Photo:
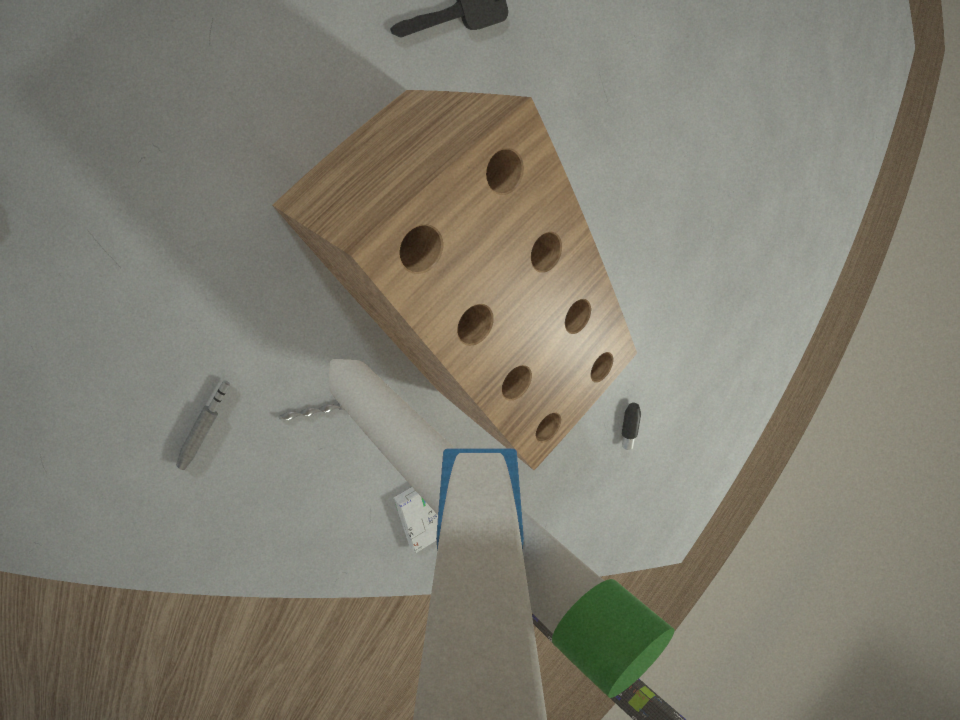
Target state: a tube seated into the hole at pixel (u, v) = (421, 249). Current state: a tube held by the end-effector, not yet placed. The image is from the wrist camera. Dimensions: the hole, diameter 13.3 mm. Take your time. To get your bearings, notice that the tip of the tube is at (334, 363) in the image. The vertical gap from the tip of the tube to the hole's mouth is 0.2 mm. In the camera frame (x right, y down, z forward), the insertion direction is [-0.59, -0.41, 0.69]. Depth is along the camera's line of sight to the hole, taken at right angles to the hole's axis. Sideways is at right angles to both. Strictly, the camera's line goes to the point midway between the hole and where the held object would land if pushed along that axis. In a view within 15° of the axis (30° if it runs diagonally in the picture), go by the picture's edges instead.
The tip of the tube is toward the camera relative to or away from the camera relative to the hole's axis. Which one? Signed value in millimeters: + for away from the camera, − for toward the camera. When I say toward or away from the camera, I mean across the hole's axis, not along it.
-0.6
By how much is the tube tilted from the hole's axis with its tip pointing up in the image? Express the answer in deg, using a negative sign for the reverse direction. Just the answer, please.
0
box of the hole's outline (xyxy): [400, 226, 441, 272]
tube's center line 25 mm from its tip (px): (375, 407)
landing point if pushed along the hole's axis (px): (334, 363)
